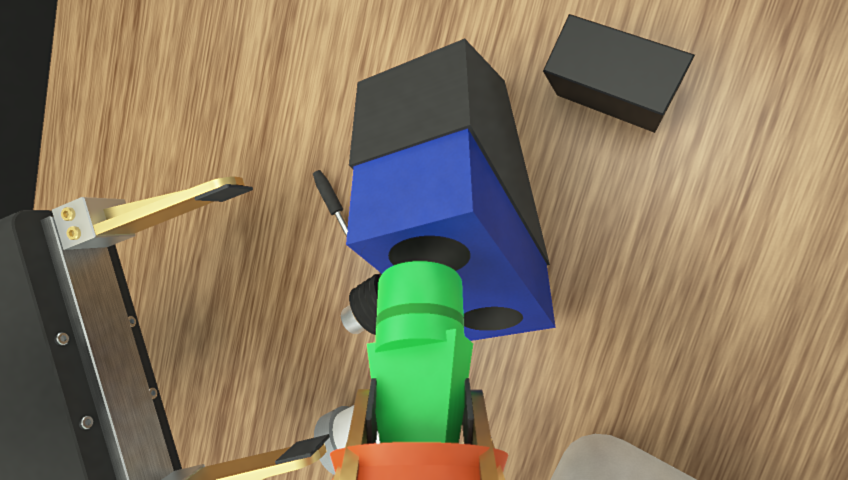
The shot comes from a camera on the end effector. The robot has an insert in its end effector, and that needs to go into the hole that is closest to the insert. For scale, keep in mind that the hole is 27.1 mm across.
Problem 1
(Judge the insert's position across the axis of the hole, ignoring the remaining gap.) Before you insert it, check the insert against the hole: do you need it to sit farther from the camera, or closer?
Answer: Farther

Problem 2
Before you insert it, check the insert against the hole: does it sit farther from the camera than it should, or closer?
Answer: Closer

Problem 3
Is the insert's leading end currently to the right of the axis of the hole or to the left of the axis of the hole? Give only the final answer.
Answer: left

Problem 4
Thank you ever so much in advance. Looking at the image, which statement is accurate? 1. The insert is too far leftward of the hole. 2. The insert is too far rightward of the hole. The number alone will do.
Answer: 1
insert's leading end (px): (420, 280)
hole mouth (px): (429, 257)
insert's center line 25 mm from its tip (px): (419, 358)
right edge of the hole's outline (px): (470, 257)
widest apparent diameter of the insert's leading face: 78 px
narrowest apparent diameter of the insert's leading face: 35 px
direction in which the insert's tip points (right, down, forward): [0.00, -0.86, 0.51]
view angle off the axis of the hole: 61°
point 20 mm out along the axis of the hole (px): (429, 313)
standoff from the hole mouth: 9.8 mm
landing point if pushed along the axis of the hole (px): (420, 253)
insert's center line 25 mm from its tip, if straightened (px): (419, 358)
